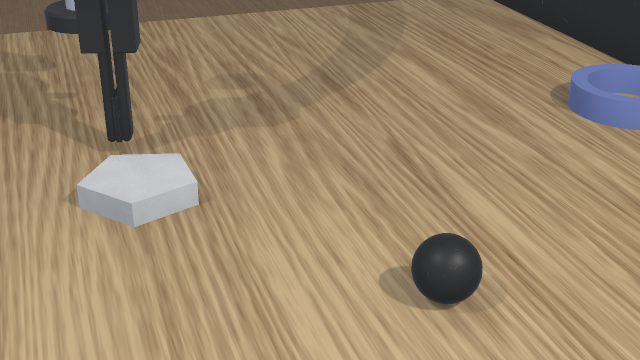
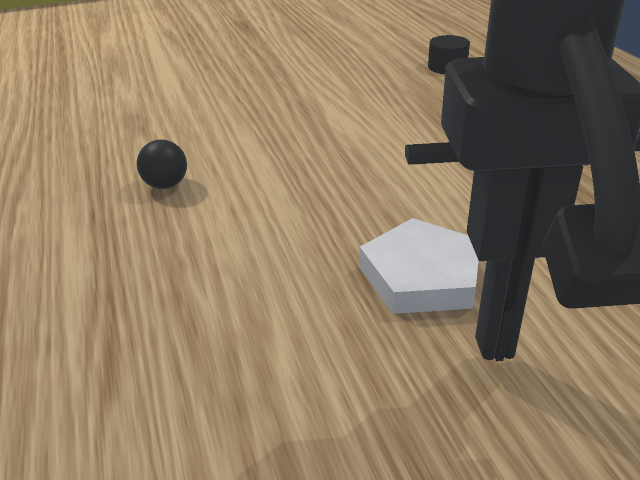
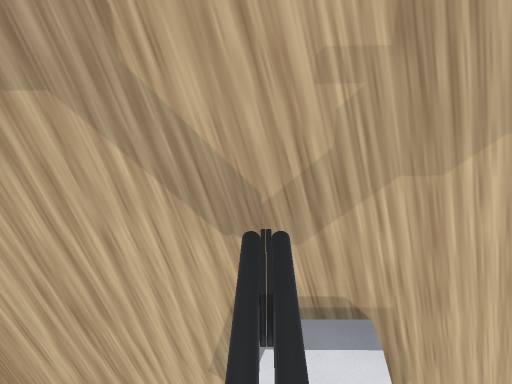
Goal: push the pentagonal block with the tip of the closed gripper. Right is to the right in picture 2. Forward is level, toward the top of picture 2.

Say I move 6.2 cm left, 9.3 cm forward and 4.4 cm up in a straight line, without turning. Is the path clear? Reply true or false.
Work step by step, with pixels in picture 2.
Path of the gripper's tip: (494, 347) to (374, 194)
Height above the table: 1.2 cm to 5.6 cm
Nothing is in the way.
Answer: true
